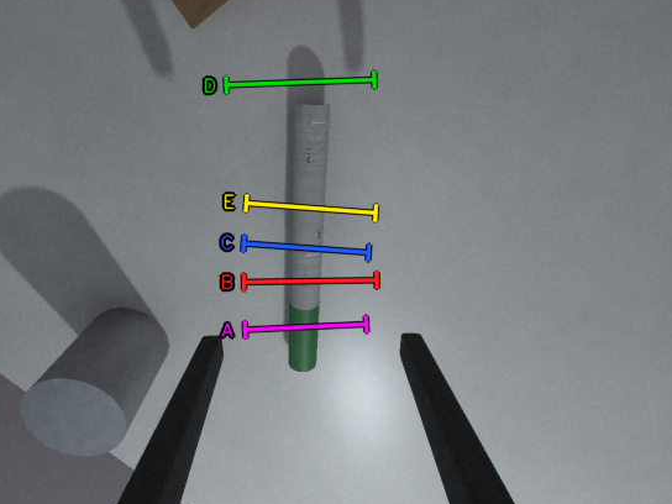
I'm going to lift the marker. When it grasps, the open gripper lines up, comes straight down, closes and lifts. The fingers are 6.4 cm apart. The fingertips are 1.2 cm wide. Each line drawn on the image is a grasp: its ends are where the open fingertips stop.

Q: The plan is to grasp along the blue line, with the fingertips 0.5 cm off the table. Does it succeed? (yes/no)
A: yes
